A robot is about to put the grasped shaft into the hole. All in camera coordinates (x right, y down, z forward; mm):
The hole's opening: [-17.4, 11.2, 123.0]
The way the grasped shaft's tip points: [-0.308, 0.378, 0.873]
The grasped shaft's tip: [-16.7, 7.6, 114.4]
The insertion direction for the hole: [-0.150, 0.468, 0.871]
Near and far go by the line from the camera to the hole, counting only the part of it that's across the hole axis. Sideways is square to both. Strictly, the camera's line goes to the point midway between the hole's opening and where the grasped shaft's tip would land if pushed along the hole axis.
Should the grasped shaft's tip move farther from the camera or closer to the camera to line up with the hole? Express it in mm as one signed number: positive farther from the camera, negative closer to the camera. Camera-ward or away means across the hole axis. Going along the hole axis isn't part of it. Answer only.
+0.9

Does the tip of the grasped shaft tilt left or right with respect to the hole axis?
left

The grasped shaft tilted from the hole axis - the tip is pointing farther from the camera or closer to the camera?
farther

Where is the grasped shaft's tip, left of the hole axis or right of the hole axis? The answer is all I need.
left
